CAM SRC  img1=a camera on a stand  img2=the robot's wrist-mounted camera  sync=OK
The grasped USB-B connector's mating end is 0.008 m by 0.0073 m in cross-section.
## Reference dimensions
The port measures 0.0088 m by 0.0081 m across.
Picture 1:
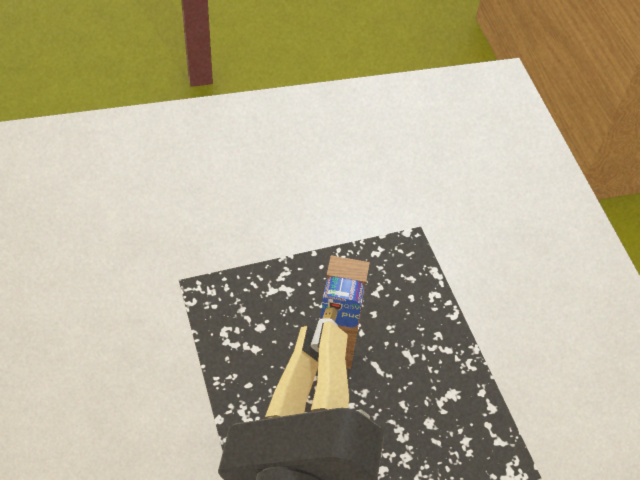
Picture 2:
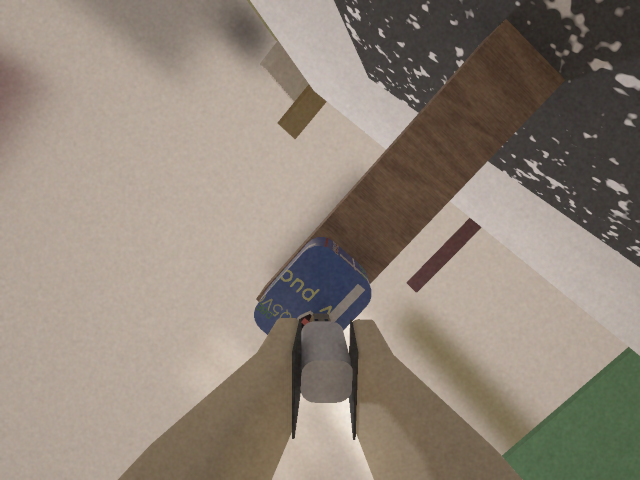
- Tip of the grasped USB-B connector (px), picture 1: [332, 310]
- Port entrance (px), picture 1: [335, 306]
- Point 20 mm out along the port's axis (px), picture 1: [331, 327]
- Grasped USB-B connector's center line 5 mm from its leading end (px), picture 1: [330, 315]
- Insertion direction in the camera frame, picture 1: [0.18, -0.78, 0.60]
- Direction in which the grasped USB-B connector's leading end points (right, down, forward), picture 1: [0.28, -0.79, 0.55]
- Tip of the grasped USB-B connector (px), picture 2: [320, 322]
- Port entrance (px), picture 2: [309, 326]
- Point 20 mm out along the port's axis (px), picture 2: [303, 353]
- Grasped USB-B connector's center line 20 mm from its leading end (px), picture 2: [323, 351]
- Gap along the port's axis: 1.3 mm
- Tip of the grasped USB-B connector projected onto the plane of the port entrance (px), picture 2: [320, 321]
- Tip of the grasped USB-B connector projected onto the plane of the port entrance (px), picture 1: [332, 308]
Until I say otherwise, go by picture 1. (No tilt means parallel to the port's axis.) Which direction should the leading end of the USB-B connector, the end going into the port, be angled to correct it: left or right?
left
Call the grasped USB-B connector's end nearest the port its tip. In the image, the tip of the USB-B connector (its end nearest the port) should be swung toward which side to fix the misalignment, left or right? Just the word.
left
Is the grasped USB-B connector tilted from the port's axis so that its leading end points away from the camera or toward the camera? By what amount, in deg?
3° toward
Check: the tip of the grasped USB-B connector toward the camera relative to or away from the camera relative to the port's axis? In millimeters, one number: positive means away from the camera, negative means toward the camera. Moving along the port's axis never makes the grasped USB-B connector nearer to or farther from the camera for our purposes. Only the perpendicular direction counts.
4.5
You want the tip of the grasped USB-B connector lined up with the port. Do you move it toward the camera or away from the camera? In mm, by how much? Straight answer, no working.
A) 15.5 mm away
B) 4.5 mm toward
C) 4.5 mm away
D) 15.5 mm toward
B
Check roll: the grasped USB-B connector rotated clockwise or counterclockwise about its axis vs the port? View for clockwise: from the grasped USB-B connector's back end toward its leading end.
Counterclockwise
